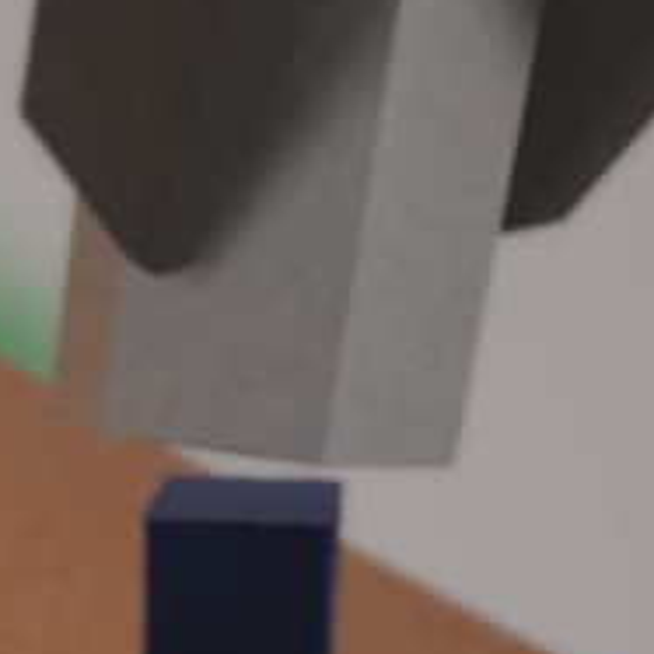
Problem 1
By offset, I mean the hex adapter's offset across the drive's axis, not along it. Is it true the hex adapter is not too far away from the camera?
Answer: Yes

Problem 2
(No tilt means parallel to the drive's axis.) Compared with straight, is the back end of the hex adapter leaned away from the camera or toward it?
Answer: Away from the camera

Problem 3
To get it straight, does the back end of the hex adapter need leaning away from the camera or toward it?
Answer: Toward the camera

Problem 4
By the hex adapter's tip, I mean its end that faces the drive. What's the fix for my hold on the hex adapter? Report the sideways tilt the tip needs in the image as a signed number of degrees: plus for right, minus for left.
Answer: 7.2°

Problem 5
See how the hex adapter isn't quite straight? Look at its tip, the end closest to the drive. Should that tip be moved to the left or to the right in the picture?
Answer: Right
